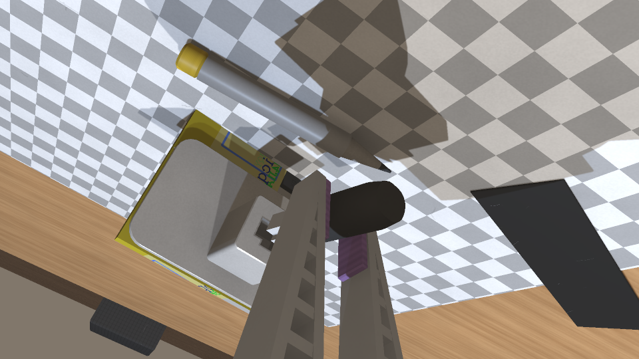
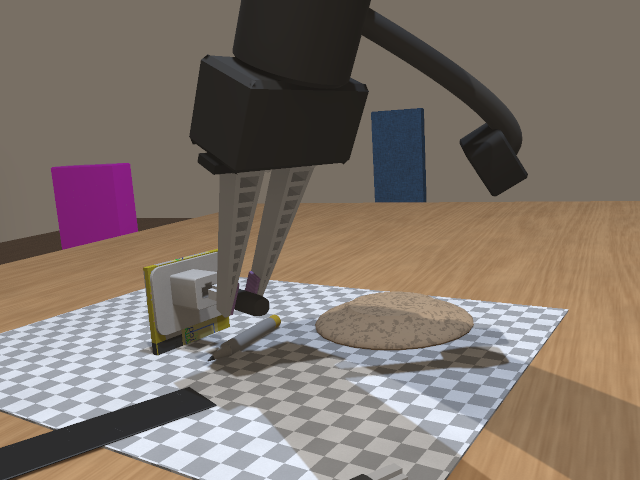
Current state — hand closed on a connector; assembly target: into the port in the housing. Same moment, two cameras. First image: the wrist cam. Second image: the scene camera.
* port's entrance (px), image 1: [272, 234]
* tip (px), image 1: [281, 231]
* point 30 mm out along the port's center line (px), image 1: [316, 216]
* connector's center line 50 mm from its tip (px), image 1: [387, 202]
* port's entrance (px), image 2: [209, 291]
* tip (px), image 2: [215, 292]
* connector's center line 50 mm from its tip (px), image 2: [260, 306]
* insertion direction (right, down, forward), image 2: [-0.80, -0.06, 0.60]
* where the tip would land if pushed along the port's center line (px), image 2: [208, 291]
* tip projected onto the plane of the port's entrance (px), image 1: [272, 234]
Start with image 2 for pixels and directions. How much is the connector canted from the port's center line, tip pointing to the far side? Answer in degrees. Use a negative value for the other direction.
7
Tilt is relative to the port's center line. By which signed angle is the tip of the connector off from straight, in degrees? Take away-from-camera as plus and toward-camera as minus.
+7°
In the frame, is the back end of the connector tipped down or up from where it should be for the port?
down
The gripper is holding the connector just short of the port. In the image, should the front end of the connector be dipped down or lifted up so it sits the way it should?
down
